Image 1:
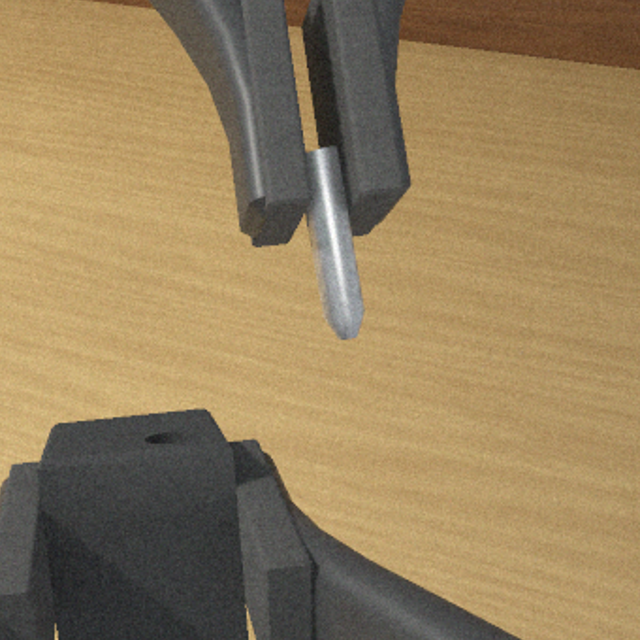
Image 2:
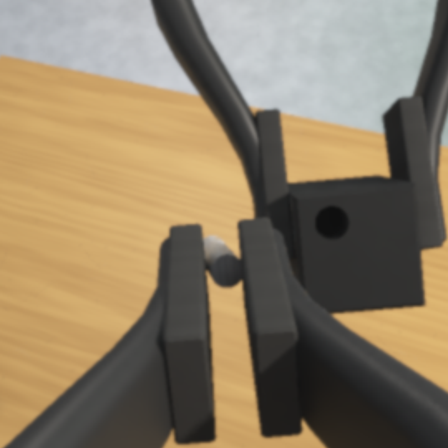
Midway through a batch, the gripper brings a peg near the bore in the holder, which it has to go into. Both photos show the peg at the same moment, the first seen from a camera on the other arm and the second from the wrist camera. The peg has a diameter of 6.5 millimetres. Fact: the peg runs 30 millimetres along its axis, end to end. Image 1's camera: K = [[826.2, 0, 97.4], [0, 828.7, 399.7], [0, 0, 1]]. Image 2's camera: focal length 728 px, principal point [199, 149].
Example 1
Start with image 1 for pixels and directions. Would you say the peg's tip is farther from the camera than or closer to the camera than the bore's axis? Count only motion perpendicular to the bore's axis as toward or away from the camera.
farther

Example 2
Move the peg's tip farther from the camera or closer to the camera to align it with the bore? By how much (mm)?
6.2 mm closer
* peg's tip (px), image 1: [348, 337]
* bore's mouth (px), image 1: [170, 437]
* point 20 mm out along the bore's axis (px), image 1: [158, 316]
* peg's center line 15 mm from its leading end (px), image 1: [332, 246]
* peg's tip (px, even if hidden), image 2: [210, 247]
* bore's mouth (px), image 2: [331, 222]
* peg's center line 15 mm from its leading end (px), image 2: [217, 258]
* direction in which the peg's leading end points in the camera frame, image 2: [-0.09, -0.02, 1.00]
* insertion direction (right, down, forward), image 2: [0.02, -0.02, 1.00]
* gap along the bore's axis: 13.1 mm
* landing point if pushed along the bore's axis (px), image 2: [210, 239]
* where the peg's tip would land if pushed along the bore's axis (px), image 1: [352, 416]

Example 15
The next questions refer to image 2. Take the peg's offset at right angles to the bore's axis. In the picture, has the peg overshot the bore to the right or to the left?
It has overshot to the left.

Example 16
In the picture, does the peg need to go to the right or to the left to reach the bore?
It needs to go to the right.
